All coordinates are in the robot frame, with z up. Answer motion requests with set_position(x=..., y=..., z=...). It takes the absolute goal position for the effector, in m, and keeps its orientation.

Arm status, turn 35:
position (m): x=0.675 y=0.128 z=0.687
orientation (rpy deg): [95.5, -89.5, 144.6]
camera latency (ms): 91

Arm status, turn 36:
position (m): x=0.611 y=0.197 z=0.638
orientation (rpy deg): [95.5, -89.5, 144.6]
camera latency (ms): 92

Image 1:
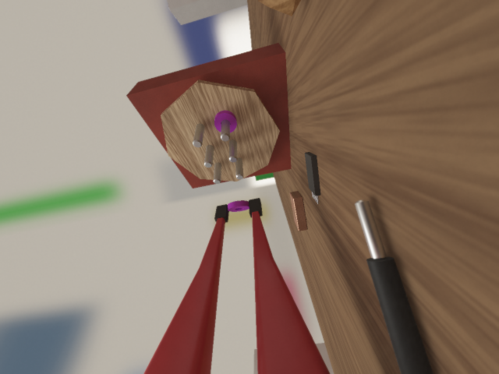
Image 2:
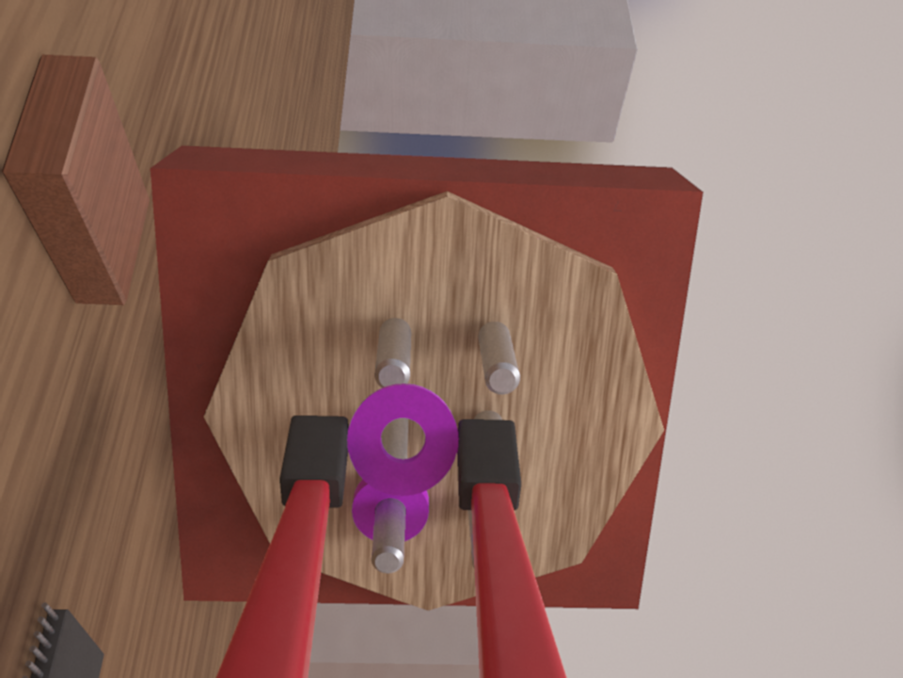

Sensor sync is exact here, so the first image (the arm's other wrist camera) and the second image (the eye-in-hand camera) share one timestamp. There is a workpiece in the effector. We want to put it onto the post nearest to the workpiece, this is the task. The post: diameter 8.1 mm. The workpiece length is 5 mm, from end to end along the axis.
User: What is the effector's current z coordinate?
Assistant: 0.638 m
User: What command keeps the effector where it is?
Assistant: set_position(x=0.611, y=0.197, z=0.638)
